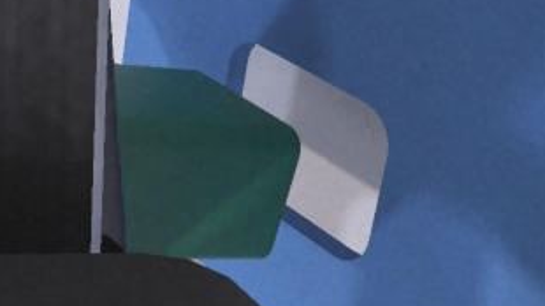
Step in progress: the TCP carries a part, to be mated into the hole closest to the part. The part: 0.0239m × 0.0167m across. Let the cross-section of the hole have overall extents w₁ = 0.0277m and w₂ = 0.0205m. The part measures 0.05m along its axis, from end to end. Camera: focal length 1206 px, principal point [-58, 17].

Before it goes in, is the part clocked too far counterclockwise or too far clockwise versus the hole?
counterclockwise

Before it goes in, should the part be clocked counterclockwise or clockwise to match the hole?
clockwise

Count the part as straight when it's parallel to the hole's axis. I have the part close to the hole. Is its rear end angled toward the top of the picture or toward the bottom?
Top

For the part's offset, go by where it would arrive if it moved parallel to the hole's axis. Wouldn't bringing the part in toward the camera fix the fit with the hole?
Yes

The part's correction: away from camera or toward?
Toward the camera.

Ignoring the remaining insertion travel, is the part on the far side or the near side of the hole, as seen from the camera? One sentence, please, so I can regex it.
It is on the far side.
